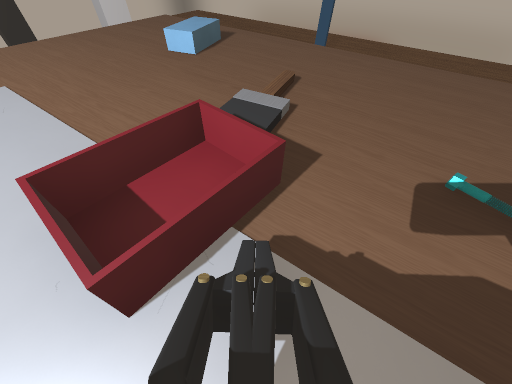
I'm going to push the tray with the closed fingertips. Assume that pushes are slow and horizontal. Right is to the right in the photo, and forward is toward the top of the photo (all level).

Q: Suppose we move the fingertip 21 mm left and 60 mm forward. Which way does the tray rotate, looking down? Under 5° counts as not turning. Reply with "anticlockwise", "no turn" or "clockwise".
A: anticlockwise

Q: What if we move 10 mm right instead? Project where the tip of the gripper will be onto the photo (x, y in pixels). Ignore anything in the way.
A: (271, 255)
